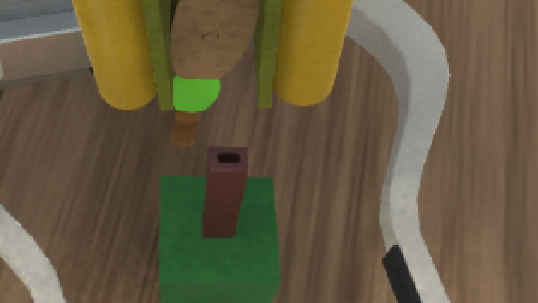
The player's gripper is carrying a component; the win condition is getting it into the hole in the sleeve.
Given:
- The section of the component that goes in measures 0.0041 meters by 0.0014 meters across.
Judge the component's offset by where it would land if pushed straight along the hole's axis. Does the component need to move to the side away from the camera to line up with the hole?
Yes

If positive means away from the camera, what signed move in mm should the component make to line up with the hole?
+1 mm

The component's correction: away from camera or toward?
Away from the camera.

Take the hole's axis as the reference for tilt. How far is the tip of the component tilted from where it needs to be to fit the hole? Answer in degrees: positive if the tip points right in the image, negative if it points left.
-5.1°

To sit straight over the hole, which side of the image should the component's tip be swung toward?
Right

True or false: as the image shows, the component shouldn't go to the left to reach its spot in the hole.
True

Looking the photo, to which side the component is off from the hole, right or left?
Left

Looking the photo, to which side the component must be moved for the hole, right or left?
Right
